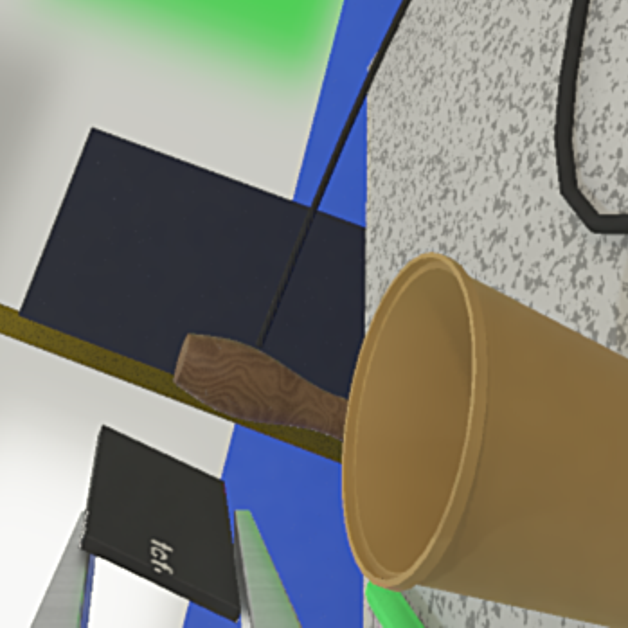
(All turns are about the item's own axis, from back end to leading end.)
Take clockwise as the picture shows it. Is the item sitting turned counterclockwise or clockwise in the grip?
Clockwise
